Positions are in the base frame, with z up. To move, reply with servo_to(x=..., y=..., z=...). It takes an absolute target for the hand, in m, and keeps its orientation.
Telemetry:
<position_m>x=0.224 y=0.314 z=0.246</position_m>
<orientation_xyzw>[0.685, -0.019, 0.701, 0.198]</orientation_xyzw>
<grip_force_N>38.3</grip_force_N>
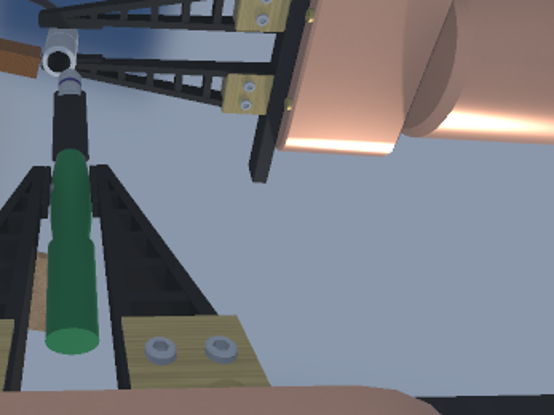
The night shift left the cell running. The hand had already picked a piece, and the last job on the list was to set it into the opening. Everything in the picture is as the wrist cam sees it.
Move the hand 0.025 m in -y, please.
servo_to(x=0.224, y=0.289, z=0.246)
